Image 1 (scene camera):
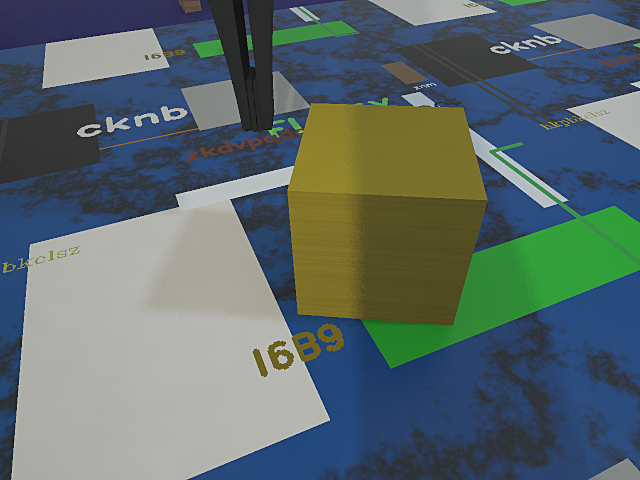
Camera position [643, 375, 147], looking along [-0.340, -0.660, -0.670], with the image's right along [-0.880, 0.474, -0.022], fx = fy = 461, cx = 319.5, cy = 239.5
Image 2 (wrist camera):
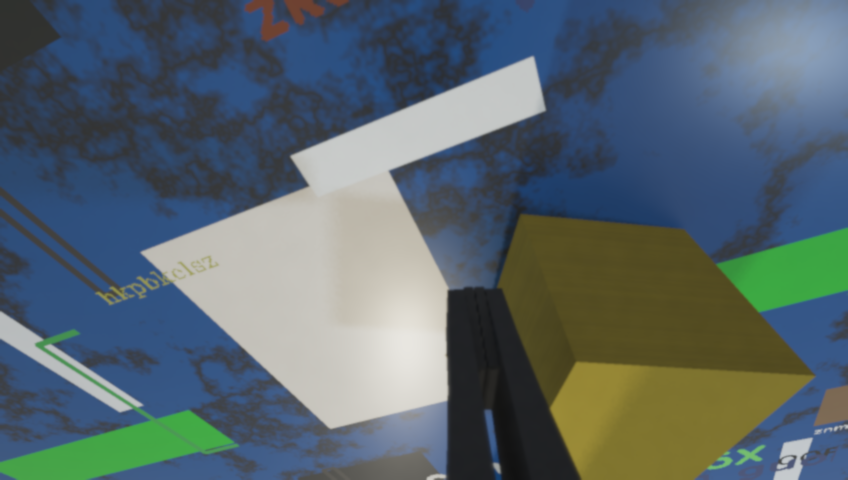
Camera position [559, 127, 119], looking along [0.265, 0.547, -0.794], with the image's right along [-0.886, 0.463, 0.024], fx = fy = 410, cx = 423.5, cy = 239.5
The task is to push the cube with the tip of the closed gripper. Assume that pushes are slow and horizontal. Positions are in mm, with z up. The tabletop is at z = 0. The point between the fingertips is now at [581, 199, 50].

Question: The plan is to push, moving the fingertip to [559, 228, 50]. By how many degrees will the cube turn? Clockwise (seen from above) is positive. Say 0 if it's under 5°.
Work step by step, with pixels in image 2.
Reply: The push goes from [471, 307] to [590, 347].
In image 2, it goes mostly right.
The center of mass is at [602, 346]. Projected to the push's height, it's at [625, 396].
The push's line passes above the center of mass.
Pushing right, above the center of mass, turns it clockwise.
Answer: 8

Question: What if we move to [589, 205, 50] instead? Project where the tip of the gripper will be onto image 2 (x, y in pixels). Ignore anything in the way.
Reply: [452, 332]

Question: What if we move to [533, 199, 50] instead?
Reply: [677, 232]
